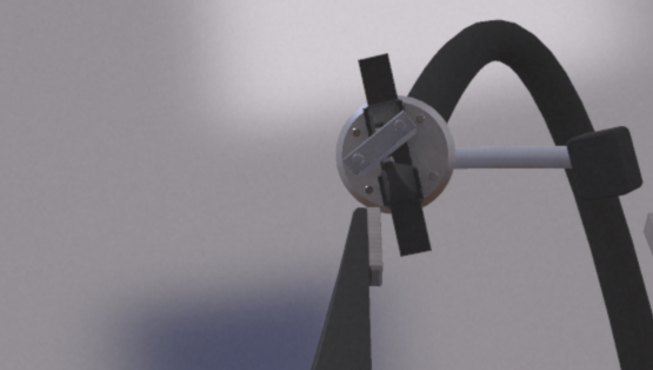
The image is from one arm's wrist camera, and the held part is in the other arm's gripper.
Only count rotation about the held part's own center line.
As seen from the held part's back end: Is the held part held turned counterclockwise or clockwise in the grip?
clockwise
